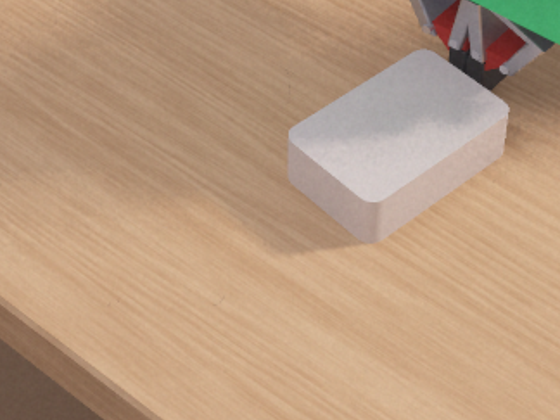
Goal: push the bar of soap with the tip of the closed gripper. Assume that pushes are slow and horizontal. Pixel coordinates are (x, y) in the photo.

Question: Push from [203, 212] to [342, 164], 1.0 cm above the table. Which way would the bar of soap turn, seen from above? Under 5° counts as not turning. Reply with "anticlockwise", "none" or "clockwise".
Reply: none
